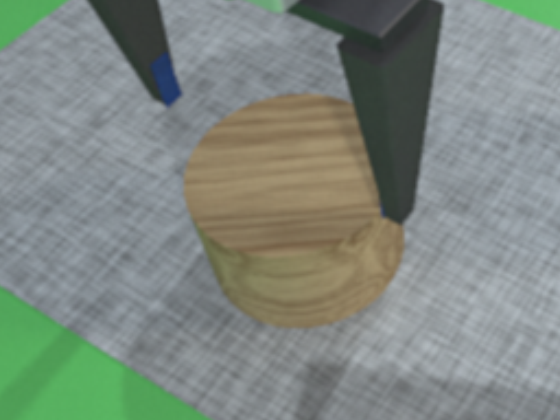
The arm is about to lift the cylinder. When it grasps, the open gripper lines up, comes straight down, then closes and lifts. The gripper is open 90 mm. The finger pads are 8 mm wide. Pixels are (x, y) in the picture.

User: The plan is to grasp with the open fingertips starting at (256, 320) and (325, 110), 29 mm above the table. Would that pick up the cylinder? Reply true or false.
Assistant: true
